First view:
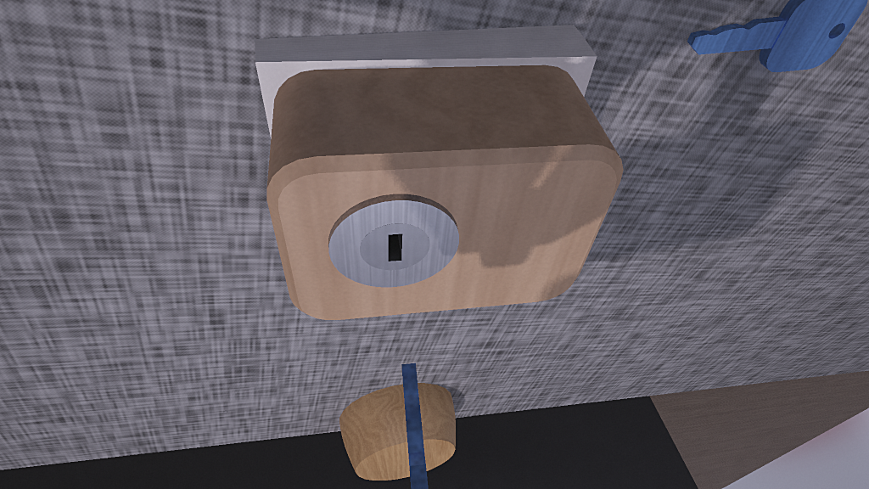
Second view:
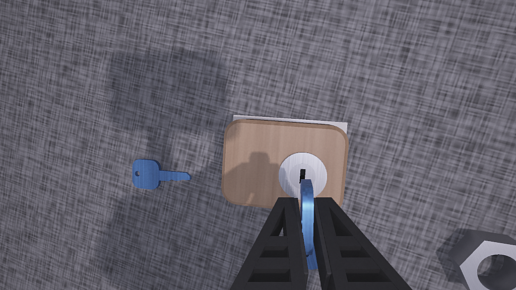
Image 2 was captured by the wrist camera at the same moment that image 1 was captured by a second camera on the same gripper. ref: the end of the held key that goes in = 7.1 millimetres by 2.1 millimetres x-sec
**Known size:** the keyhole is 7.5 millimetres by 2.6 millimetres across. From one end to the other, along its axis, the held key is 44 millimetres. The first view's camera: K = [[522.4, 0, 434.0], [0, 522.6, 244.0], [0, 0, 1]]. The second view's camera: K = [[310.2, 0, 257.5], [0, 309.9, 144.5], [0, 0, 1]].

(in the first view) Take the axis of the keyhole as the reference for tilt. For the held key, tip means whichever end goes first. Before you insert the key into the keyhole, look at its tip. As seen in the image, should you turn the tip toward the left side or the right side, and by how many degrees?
The left side, 2 degrees
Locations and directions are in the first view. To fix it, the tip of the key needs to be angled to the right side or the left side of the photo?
It needs to be angled to the left side.
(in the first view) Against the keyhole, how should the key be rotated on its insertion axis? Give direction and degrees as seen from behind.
Clockwise 4°
